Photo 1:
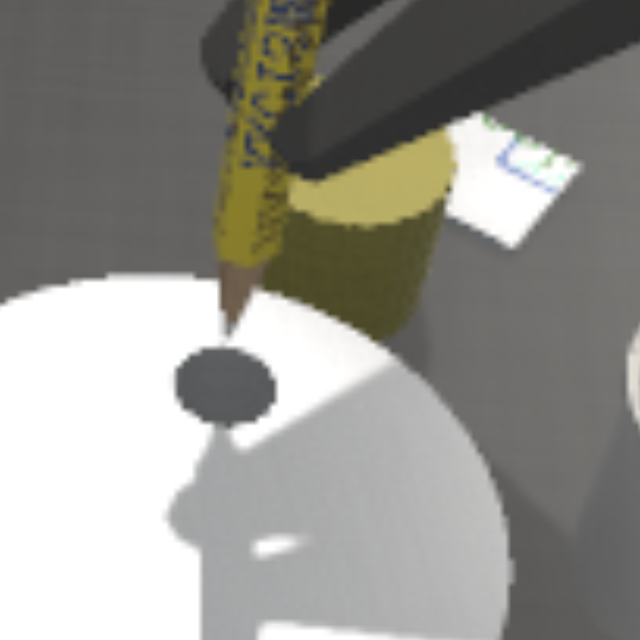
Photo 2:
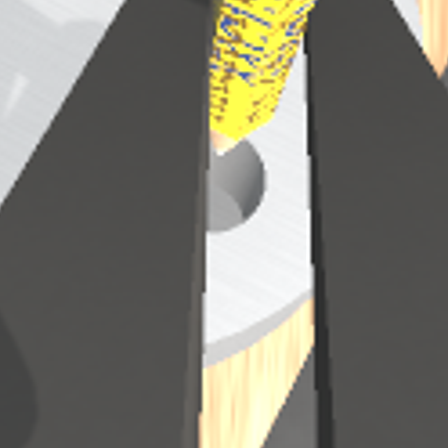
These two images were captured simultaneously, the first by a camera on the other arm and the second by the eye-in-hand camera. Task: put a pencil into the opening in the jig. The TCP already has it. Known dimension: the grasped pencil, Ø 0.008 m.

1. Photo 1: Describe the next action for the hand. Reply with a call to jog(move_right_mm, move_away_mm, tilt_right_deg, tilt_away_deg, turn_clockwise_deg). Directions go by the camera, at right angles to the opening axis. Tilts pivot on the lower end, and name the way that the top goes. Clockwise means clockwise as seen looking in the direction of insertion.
jog(0.8, 0.0, 0, 0, 0)
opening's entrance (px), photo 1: (224, 386)
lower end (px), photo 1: (227, 337)
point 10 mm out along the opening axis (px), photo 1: (234, 334)
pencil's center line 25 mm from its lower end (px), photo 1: (253, 192)
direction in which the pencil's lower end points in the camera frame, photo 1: [-0.06, 0.58, 0.81]
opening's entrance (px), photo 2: (208, 178)
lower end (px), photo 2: (220, 151)
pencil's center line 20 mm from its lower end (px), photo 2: (237, 89)
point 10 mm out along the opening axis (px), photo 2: (215, 153)
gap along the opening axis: 9.2 mm
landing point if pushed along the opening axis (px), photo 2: (213, 174)
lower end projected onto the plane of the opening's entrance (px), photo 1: (218, 384)
